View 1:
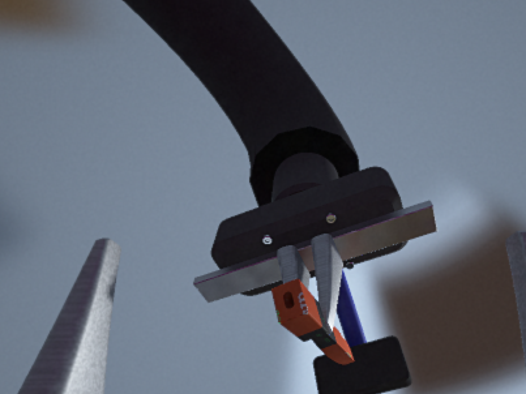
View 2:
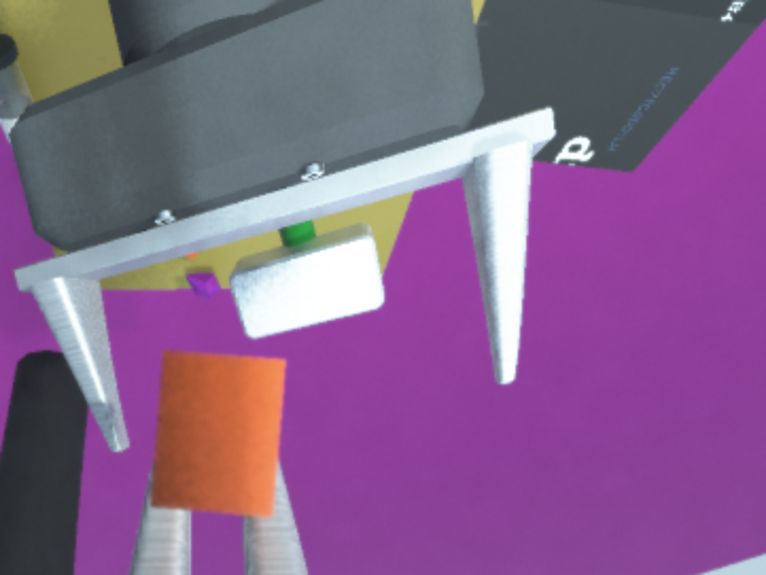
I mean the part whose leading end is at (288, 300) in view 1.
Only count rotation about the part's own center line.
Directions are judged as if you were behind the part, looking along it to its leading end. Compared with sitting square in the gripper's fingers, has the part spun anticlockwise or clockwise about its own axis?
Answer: Clockwise
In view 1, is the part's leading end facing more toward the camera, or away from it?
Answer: Toward
